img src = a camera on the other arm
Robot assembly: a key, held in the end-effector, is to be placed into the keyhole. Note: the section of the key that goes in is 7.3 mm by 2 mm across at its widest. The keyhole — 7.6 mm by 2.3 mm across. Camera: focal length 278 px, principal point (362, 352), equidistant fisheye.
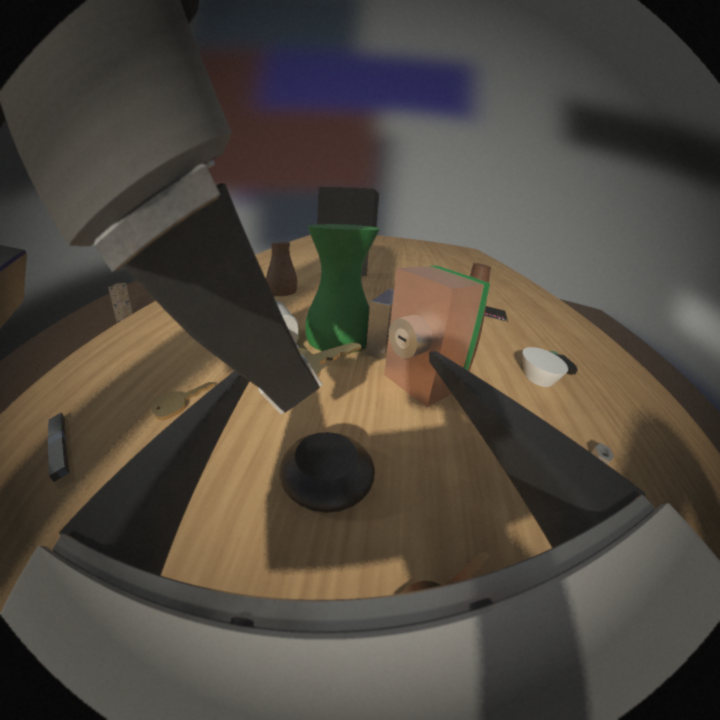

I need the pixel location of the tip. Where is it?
(359, 346)
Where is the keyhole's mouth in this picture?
(402, 338)
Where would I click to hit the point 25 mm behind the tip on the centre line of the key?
(319, 358)
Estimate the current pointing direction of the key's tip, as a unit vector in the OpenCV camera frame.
[0.81, -0.26, 0.52]
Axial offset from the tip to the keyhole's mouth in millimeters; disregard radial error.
34 mm
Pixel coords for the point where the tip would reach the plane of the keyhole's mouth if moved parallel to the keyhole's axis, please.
(404, 333)
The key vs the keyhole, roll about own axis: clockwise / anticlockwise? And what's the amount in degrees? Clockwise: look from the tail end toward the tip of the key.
Can't tell exactly from this view: somewhere between 22.0° clockwise and 10.0° anticlockwise. I'd look again from closer, or from another side.
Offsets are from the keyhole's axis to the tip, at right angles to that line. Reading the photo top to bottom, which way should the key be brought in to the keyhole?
Toward the bottom
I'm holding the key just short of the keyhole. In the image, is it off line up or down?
up
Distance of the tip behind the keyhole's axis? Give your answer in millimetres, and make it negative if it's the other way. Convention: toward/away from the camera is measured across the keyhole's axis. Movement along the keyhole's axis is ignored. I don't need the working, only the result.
-3
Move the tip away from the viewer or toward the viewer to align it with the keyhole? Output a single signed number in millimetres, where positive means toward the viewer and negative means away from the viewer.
-3
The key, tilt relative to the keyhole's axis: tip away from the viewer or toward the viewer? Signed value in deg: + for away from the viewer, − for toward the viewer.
-0.7
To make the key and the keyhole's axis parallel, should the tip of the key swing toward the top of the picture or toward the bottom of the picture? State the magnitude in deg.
down, 0.9°
